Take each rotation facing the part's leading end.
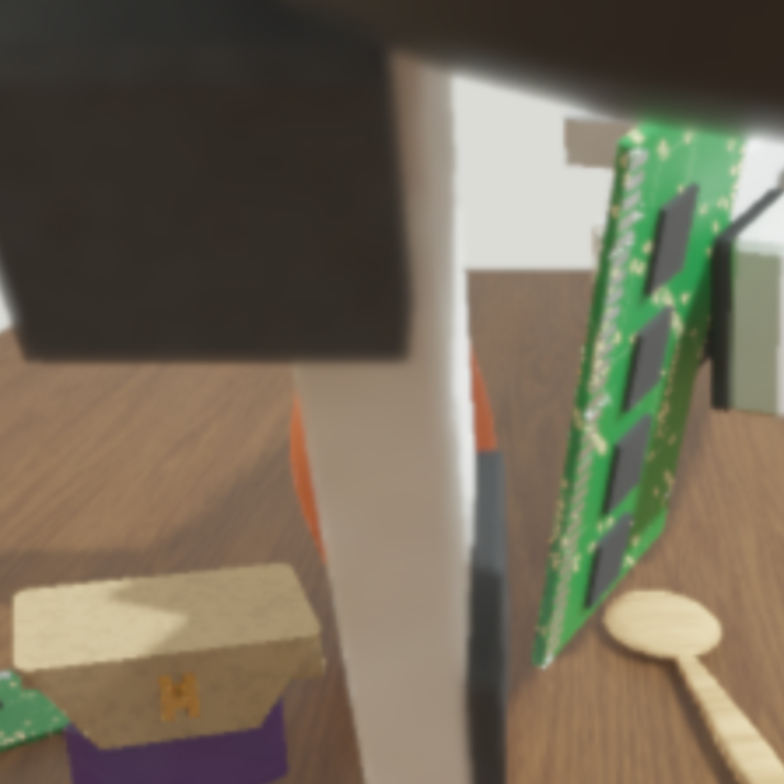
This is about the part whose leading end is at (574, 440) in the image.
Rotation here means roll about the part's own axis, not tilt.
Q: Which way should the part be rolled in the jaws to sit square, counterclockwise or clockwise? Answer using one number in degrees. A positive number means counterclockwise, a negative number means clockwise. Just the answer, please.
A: +12.6
